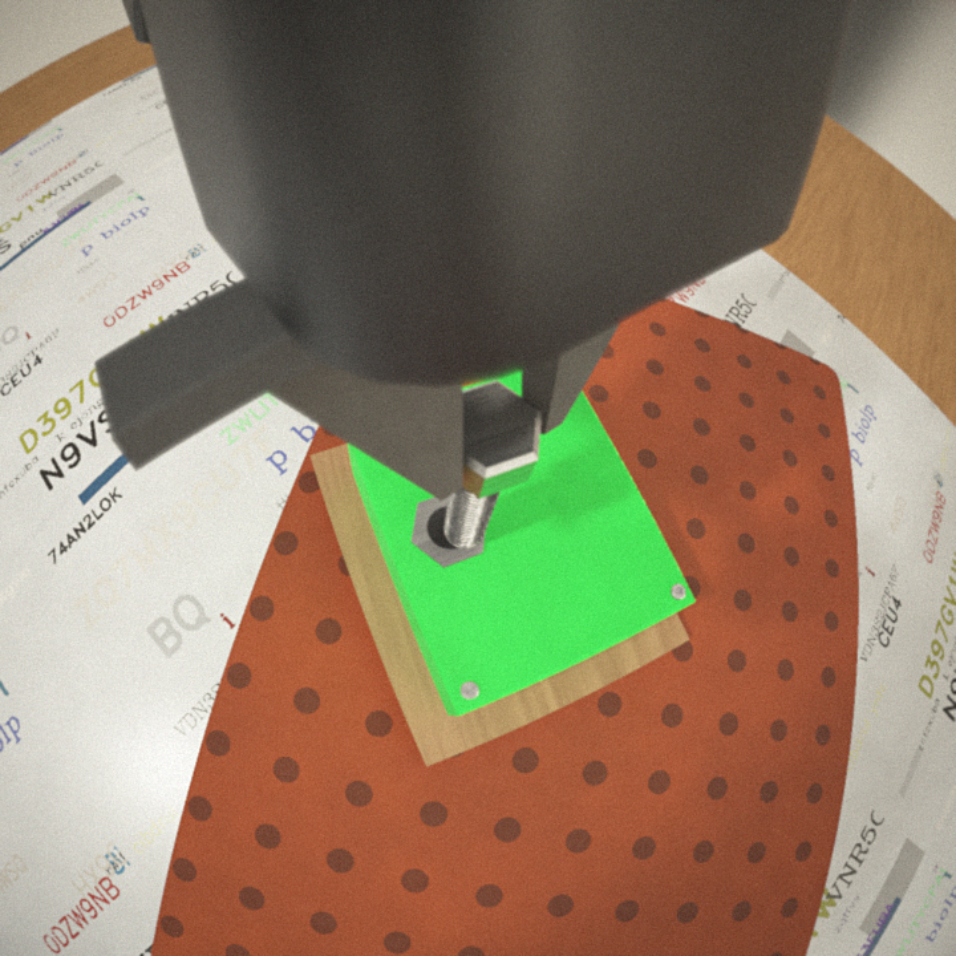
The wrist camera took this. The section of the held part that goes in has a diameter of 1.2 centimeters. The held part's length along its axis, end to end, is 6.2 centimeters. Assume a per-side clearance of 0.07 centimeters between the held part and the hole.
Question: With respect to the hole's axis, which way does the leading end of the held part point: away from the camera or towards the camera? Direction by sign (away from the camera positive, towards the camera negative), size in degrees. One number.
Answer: 1
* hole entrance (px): [449, 527]
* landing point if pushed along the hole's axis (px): [463, 529]
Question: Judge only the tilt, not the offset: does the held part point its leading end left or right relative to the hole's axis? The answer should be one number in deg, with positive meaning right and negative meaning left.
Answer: 1
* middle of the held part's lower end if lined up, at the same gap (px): [449, 527]
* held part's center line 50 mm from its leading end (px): [484, 452]
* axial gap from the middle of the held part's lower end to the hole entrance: 0.3 mm
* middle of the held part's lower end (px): [464, 529]
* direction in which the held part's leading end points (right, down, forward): [-0.11, 0.41, 0.91]
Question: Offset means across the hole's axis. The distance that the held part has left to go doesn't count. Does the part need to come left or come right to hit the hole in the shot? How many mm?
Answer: Left, 4.2 mm
